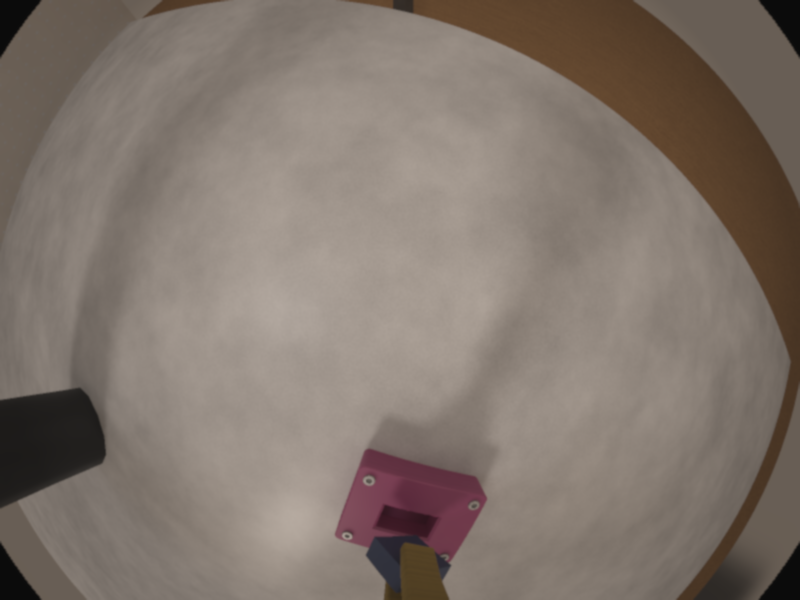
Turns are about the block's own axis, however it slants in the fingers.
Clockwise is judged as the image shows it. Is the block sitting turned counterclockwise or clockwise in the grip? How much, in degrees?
7° clockwise
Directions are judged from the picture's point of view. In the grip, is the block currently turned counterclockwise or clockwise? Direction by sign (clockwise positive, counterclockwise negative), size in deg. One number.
7
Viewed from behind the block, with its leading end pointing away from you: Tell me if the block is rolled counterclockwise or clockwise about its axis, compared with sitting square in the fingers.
clockwise
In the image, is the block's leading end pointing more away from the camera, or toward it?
away
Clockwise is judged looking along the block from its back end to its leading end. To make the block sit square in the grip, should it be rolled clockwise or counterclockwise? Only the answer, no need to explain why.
counterclockwise
